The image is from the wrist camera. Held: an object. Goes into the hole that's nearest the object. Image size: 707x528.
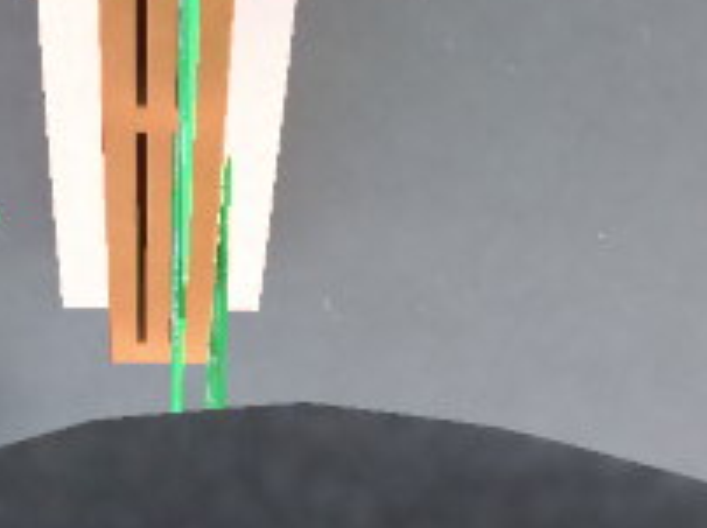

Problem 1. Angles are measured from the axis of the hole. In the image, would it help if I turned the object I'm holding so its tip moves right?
No
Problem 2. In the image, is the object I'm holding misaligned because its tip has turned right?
Yes
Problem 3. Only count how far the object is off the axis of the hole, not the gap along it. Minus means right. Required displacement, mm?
14.4 mm
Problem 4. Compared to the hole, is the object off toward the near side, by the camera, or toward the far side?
Toward the near side, 6.4 mm.
